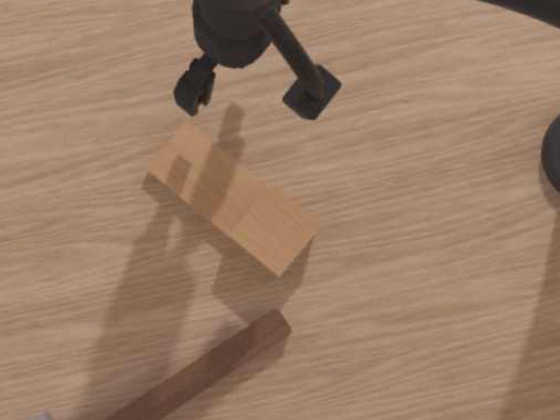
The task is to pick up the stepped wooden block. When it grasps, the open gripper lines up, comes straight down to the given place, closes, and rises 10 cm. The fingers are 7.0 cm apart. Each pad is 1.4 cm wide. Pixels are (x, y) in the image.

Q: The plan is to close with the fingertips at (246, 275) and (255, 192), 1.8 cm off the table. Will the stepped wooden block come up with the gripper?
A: No
